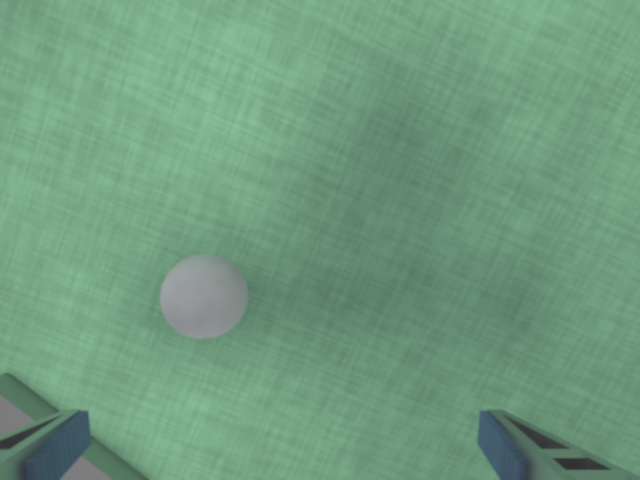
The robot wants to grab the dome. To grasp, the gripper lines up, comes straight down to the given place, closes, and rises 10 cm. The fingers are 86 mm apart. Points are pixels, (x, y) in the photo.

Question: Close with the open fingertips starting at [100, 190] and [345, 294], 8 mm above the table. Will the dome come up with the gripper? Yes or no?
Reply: No
